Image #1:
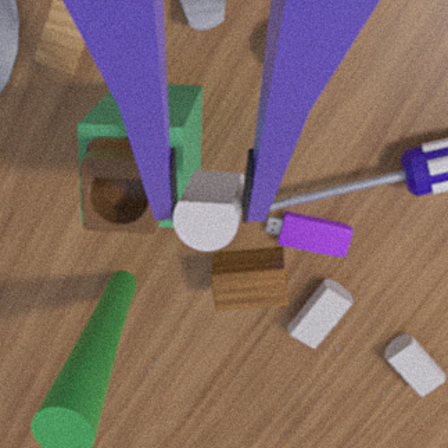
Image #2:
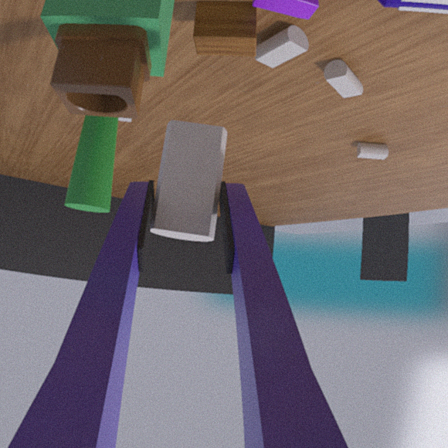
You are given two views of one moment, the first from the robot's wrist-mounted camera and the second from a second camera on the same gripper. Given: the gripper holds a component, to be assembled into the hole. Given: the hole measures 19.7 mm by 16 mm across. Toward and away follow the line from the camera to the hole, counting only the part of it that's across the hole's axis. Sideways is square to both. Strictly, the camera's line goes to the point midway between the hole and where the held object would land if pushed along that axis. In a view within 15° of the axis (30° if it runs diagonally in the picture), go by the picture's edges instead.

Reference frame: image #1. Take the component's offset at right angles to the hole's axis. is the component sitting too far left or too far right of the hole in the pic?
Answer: too far right
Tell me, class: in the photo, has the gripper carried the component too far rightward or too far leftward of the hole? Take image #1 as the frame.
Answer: It has carried it too far rightward.
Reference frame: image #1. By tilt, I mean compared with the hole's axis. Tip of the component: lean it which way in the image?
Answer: Left
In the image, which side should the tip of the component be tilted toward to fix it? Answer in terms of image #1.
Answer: Left
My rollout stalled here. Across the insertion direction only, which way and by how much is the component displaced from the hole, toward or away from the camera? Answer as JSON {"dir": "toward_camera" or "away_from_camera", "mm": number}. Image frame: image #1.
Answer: {"dir": "toward_camera", "mm": 19.6}
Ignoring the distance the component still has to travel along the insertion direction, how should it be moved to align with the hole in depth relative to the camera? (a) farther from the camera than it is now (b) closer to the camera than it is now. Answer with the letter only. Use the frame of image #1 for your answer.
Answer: a
